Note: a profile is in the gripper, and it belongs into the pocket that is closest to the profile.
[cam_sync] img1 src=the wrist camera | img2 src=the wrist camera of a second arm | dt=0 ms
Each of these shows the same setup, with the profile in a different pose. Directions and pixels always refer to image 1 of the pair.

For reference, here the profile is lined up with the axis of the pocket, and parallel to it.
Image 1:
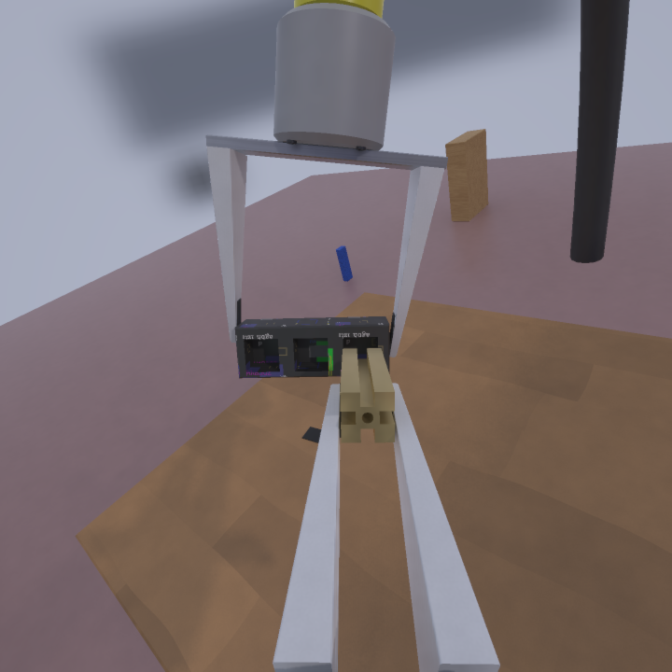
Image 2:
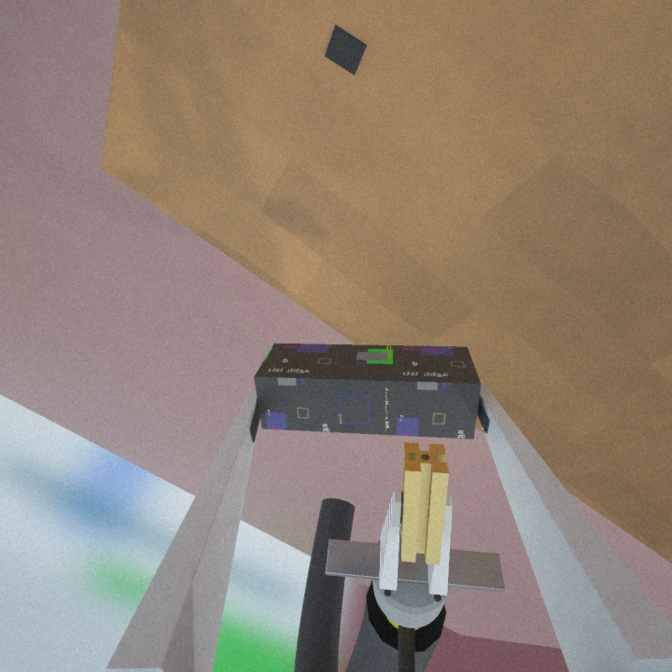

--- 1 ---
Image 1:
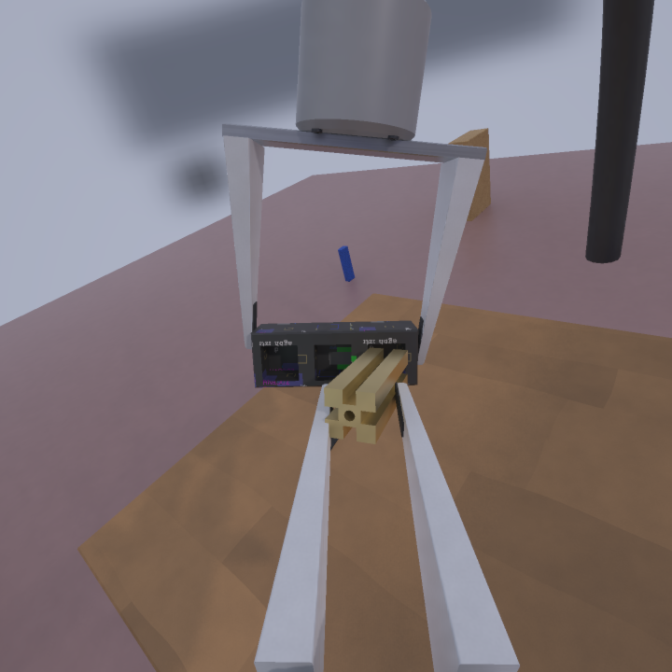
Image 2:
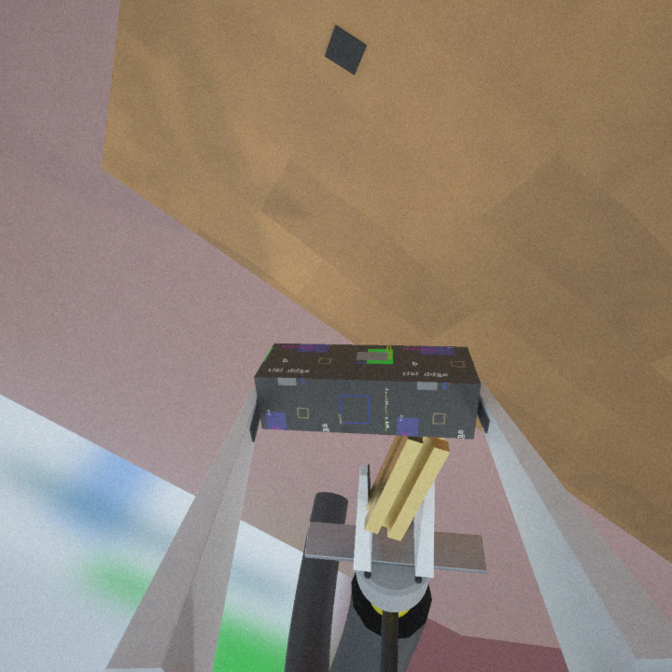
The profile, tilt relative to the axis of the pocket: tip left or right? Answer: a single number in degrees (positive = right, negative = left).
17.6
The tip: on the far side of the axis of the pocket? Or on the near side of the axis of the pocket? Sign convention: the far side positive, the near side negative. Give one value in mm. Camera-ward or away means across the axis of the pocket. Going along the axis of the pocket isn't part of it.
0
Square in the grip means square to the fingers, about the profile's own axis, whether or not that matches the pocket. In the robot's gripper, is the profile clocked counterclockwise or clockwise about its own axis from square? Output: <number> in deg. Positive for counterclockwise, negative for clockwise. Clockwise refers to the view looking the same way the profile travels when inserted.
-0.3
